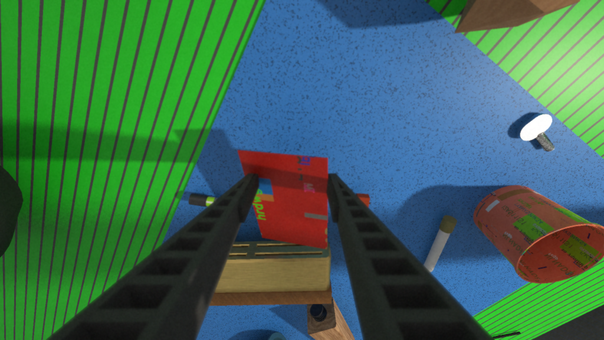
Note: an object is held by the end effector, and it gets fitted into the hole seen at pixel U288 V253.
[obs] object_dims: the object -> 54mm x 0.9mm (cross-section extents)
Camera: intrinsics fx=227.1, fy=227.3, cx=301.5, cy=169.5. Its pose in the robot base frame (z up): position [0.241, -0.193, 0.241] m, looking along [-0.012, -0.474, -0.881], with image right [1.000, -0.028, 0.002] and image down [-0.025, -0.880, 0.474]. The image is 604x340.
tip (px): (293, 243)
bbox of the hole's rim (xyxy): [255, 252, 321, 255]
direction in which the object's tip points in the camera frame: [0.06, 0.79, 0.61]
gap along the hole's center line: 12 mm
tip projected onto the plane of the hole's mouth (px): (294, 253)
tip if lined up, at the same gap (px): (287, 243)
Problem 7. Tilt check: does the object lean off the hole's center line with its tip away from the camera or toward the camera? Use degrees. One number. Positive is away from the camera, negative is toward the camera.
+9
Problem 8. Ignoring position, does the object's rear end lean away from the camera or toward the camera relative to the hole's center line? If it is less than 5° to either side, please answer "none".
toward
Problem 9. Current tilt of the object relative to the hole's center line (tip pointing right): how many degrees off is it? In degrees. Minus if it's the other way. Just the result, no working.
+3
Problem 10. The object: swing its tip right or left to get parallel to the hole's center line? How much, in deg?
left, 3°
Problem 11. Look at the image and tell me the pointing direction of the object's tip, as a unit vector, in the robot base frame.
[0.04, -0.99, -0.17]
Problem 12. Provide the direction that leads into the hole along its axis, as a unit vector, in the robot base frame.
[0.00, -1.00, 0.00]
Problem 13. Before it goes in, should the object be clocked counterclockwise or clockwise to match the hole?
counterclockwise
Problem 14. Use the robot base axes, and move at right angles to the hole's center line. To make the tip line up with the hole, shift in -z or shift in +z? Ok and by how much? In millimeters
0 mm
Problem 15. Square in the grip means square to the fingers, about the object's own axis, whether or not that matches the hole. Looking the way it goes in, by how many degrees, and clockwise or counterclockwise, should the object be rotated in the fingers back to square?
It should be rotated 14° counterclockwise back to square.
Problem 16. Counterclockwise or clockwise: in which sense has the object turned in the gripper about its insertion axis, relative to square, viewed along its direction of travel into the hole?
Clockwise
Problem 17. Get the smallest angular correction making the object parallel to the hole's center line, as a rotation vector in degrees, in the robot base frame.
[-10, 0, -2]
